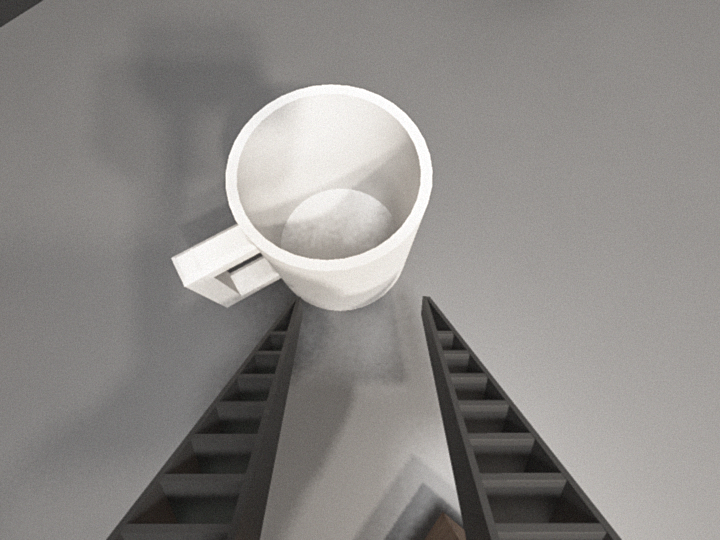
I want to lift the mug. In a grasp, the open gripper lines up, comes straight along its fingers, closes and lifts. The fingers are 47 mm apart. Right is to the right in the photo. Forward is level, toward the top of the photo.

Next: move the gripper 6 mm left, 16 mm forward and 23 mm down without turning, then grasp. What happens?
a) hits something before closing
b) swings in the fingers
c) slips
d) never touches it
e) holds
a

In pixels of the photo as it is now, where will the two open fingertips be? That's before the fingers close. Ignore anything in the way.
(296, 279) and (398, 278)
